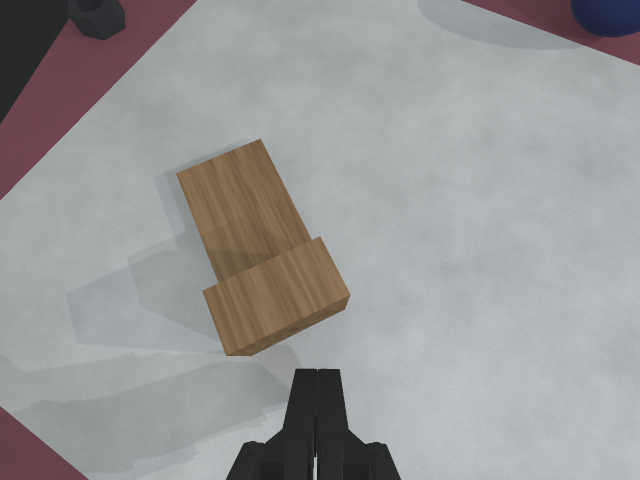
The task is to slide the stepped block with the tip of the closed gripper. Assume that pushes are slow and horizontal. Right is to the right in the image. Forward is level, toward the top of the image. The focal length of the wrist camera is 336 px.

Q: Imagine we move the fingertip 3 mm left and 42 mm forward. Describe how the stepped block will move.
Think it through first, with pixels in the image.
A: The push goes from [317, 387] to [313, 297].
In the image, it goes mostly up.
The center of mass is at [267, 265].
The push's line passes right of the center of mass.
Pushing up, right of the center of mass, turns it counterclockwise.
Answer: It slides, and turns counterclockwise by about 10° (seen from above).
